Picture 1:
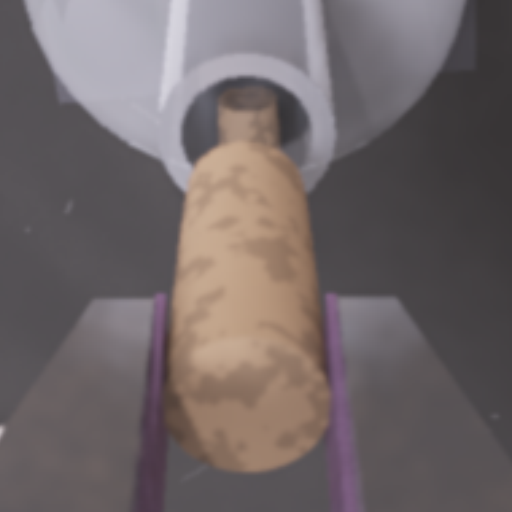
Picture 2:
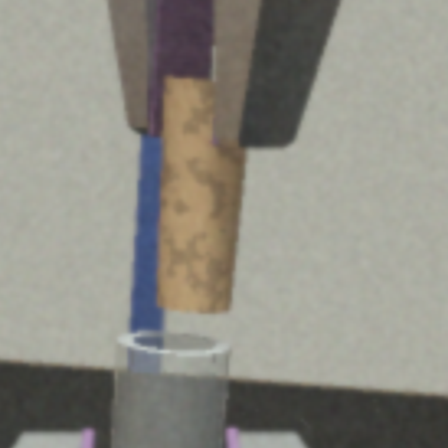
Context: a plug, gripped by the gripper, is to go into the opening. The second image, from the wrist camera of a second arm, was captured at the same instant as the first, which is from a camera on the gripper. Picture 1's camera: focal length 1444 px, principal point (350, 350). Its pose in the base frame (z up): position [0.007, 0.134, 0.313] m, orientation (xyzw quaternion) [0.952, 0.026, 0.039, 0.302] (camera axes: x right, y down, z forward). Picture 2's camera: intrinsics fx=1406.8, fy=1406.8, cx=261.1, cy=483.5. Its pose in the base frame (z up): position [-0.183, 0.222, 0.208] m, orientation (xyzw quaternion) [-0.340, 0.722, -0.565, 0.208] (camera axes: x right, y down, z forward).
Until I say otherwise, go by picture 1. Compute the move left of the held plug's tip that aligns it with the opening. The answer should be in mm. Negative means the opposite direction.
-0.1
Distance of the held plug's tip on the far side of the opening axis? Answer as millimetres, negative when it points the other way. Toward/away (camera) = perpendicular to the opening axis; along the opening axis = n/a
4.2
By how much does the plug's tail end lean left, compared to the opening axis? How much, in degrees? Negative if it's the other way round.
0
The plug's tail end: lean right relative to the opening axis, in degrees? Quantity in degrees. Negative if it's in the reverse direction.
0
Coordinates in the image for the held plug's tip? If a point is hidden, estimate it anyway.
(246, 194)
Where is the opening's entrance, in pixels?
(246, 136)
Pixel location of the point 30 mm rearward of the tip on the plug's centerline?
(246, 345)
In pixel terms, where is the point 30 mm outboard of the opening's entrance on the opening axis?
(246, 274)
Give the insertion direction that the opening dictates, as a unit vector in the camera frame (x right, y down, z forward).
[-0.06, -0.58, 0.81]
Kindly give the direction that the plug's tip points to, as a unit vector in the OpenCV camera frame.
[-0.06, -0.58, 0.81]
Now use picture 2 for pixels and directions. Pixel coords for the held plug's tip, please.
(193, 306)
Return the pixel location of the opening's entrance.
(173, 343)
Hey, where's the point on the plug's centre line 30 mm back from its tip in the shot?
(205, 137)
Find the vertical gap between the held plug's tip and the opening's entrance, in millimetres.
6.4 mm
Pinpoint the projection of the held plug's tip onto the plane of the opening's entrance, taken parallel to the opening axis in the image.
(191, 341)
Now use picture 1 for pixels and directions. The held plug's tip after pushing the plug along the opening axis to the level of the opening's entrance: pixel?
(246, 168)
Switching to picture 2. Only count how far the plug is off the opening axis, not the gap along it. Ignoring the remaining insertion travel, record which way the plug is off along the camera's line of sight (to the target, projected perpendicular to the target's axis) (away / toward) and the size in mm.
Away, 2.8 mm
